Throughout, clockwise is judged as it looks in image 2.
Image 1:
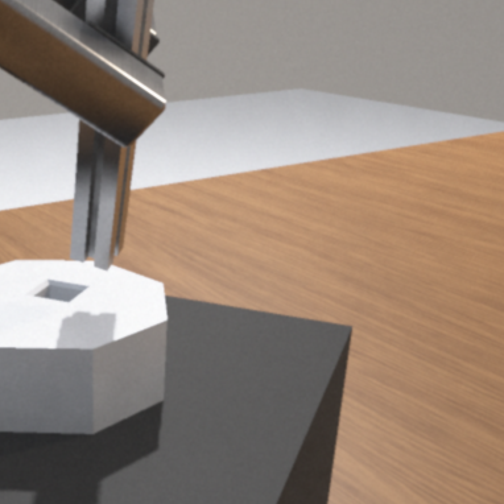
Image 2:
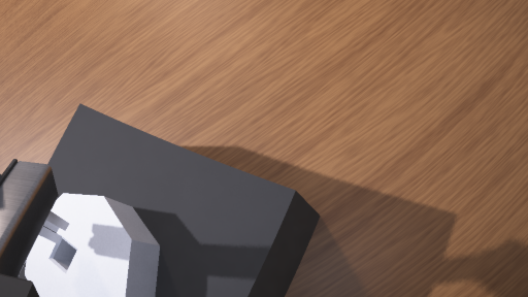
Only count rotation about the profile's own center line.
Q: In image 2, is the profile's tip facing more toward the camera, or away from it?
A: Away

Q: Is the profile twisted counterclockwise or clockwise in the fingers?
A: Clockwise
